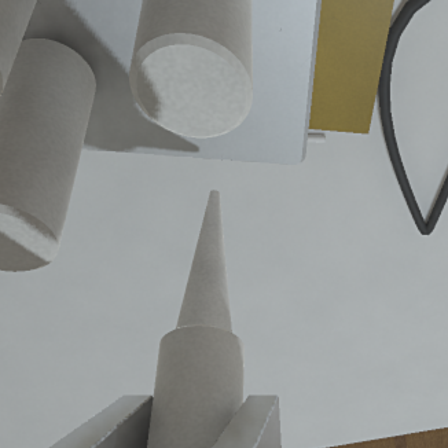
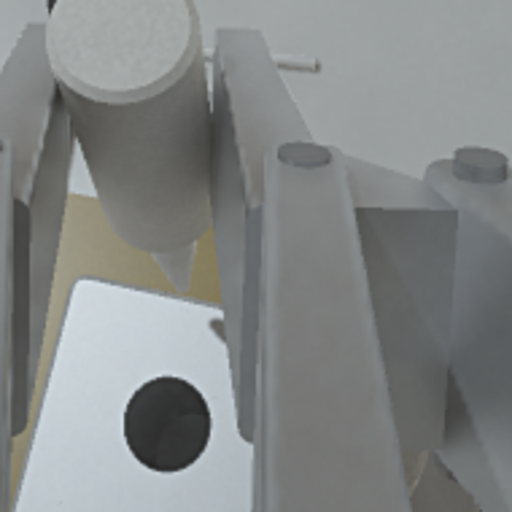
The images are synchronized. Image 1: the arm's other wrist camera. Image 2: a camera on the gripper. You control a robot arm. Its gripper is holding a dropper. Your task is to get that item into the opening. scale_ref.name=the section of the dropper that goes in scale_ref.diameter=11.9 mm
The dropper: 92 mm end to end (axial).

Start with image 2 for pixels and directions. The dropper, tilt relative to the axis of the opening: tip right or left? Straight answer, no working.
Left
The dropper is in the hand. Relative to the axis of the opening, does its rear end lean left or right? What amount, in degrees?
2° right
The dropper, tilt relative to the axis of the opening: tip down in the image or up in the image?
Down
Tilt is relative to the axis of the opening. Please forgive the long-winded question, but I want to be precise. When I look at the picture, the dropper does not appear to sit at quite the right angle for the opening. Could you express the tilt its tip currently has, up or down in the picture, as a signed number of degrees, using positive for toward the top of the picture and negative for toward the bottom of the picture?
-3°
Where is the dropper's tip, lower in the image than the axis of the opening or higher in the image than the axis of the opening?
Higher
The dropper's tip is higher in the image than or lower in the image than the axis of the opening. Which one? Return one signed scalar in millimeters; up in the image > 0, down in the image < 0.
+19.3
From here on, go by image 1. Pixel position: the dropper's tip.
(214, 193)
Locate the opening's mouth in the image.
(211, 88)
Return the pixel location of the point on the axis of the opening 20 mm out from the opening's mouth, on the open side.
(209, 144)
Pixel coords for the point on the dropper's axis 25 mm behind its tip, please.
(208, 276)
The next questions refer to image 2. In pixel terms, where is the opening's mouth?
(167, 423)
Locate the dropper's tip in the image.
(182, 286)
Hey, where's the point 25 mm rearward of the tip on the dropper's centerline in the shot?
(170, 236)
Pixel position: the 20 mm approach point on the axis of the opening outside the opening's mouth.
(151, 404)
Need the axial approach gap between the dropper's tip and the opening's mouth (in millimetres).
13.0
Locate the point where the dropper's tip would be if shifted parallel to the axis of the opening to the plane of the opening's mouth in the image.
(190, 303)
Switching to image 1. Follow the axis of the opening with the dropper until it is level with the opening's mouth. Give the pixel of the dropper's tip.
(216, 158)
